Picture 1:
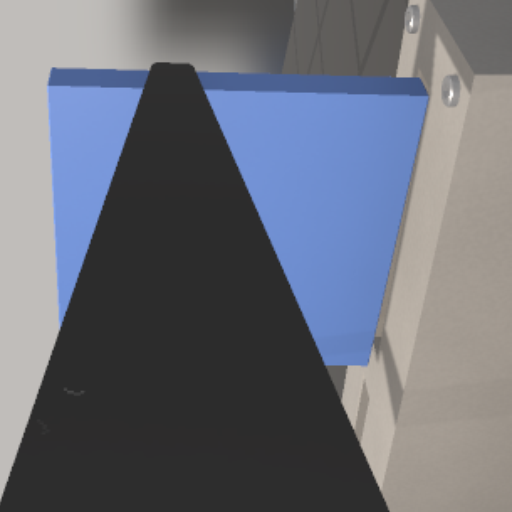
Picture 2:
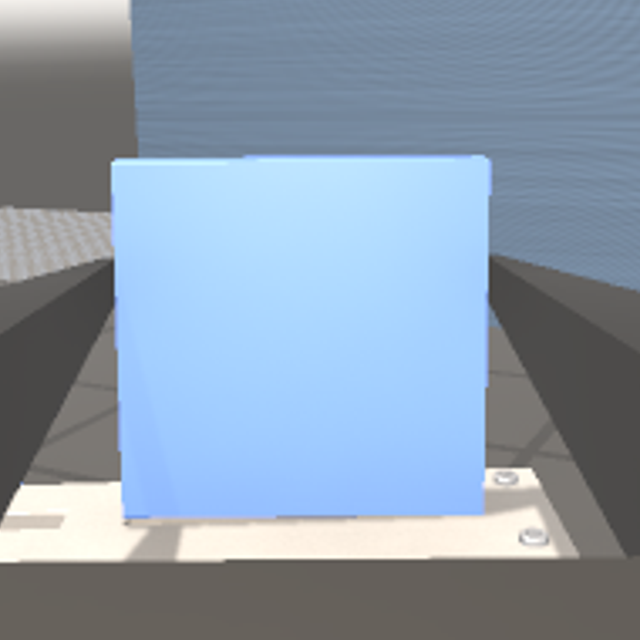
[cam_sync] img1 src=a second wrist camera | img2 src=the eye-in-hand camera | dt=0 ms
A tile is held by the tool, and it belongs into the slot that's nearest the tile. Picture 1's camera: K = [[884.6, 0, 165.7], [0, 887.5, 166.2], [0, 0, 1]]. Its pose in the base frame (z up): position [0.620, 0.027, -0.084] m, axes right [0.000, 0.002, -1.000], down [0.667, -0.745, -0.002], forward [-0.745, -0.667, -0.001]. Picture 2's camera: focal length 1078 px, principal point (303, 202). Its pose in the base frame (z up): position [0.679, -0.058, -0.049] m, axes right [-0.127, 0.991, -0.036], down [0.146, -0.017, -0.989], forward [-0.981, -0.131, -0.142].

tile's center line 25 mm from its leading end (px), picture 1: (244, 231)
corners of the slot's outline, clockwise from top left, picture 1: (419, 70), (428, 89), (376, 360), (370, 337)
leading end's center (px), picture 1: (392, 235)
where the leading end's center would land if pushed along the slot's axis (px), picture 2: (303, 515)
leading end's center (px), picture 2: (303, 509)
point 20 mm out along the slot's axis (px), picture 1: (278, 228)
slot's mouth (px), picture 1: (395, 228)
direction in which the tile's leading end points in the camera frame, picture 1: [1.00, 0.03, 0.02]
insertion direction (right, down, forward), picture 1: [1.00, 0.00, 0.00]
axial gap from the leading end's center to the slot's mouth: 1.0 mm
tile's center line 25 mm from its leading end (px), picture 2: (301, 358)
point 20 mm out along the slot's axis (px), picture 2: (298, 391)
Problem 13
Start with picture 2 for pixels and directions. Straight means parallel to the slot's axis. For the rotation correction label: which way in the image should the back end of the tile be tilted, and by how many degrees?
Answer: Left, 2°
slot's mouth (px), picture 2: (303, 510)
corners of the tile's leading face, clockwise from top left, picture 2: (128, 503), (477, 500), (483, 515), (122, 518)
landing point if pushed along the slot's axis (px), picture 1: (397, 235)
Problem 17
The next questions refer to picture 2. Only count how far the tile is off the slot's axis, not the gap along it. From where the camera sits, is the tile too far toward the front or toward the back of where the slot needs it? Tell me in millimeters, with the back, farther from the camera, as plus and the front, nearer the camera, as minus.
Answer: -1.8 mm
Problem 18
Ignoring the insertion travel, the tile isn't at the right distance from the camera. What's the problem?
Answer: It's too close to the camera.
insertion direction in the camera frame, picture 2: [0.04, 0.99, 0.14]
